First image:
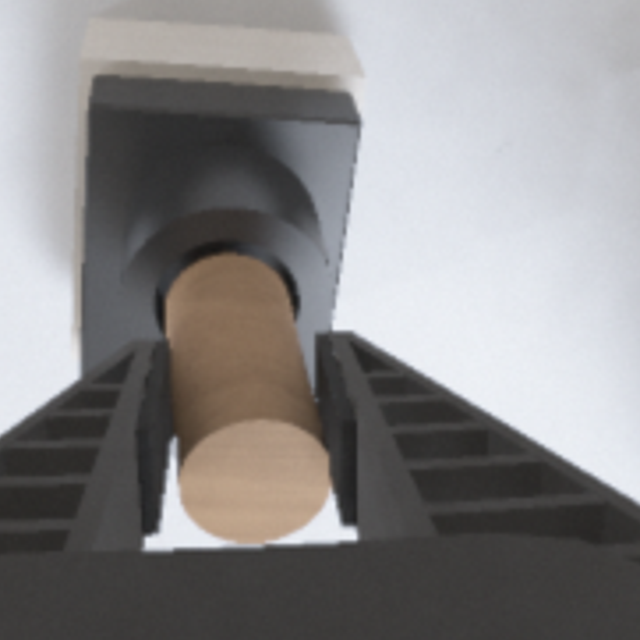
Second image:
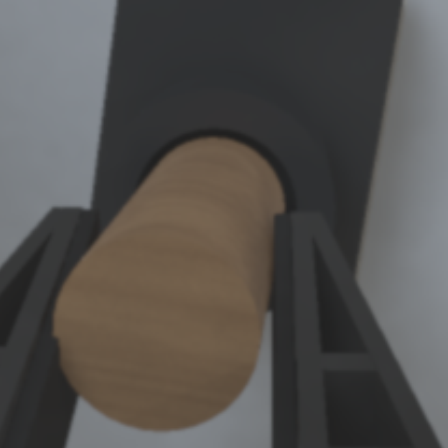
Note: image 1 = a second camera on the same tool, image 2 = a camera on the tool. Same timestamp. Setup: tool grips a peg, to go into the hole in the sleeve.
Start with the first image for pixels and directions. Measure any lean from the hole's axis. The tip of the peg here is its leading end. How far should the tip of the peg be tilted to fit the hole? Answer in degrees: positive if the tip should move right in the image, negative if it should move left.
+2.6°
